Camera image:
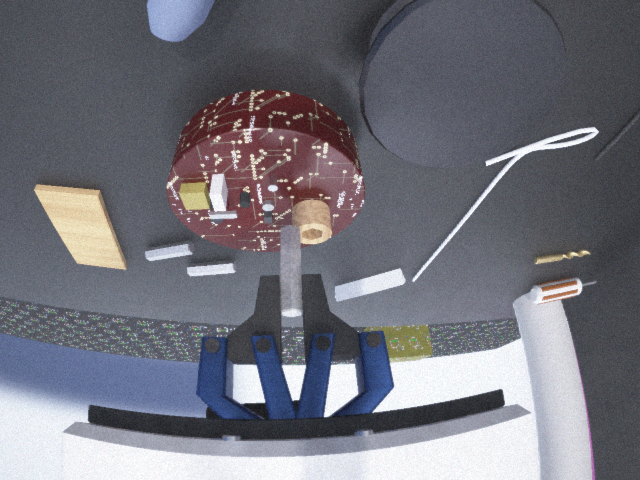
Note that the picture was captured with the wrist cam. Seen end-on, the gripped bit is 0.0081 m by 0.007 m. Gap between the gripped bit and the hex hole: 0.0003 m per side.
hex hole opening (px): (312, 234)
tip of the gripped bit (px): (290, 229)
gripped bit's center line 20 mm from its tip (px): (291, 280)
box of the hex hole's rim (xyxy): [302, 228, 322, 239]
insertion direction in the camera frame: [-0.06, -0.85, 0.53]
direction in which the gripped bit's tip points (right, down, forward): [-0.04, -0.85, 0.53]
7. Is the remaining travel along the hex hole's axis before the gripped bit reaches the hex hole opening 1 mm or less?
yes
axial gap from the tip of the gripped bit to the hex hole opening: 0.2 mm
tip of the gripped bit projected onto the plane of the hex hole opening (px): (290, 229)
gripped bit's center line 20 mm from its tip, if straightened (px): (292, 280)
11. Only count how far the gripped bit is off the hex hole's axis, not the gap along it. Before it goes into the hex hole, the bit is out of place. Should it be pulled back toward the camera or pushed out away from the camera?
Pushed out
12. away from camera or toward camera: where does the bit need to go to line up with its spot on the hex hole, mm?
away from camera, 4.3 mm
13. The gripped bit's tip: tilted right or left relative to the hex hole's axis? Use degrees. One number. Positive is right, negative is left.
1
